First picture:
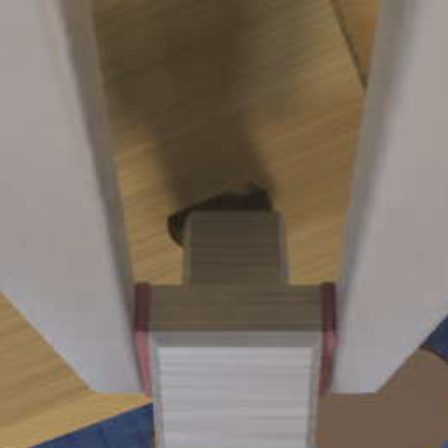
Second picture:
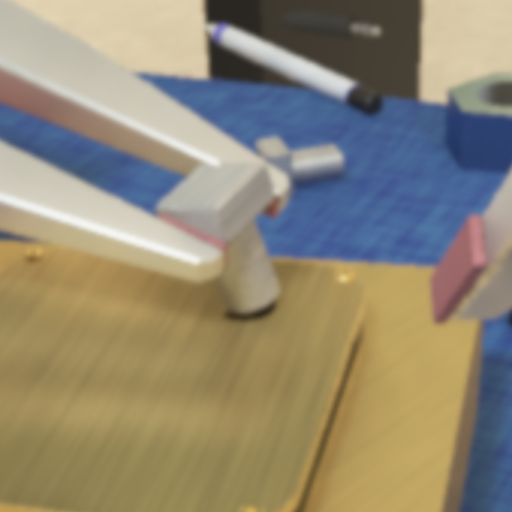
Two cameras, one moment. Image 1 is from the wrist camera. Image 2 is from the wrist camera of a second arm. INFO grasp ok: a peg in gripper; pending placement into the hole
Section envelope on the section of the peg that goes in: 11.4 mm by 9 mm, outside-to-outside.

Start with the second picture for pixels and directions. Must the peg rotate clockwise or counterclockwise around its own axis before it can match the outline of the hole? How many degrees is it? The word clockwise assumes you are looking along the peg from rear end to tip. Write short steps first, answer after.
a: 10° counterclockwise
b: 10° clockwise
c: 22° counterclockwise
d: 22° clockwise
Across its tip, its midline runs from x=239, y=312 to x=268, y=282
Matched to the hole, that would run from x=247, y=312 to x=259, y=283
So it's rolled about 22° clockwise
Final answer: c
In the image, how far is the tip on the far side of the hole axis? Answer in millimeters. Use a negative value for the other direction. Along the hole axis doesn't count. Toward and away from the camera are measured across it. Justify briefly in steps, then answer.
The second picture: tip at x=253, y=297, hole at x=246, y=306
The first picture: tip at x=235, y=232, hole at x=220, y=218
Let g be the gap along the axis, d the offset away from the second picture's camera, and s the offset to the right in the second picture
s ≈ 1.6 mm
In the second picture it looks 1.6 mm out along the axis: 0.86 g + 0.5 d = 1.6
In the first picture it looks 1.3 mm across the axis (right is positive): 0.88 d + 0.48 s = 1.3
Solving: g = 1.5 mm, d = 0.6 mm
Final answer: +0.6
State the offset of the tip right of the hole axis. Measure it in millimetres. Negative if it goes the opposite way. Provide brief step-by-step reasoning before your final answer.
Tip at x=253, y=297, hole at x=246, y=306
Gap along the axis ≈ 1.5 mm
Pushed straight in, it lands at x=254, y=304
Its miss has a component of 7.7 px right
Scale that way ≈ 4.97 px/mm
Offset = 7.7 / 4.97 = 1.5 mm
Final answer: +1.5
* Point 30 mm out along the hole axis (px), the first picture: x=272, y=446
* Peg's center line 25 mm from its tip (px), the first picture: x=235, y=388
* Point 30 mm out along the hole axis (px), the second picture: x=238, y=167
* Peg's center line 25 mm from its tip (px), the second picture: x=211, y=191
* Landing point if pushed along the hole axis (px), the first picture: x=232, y=222
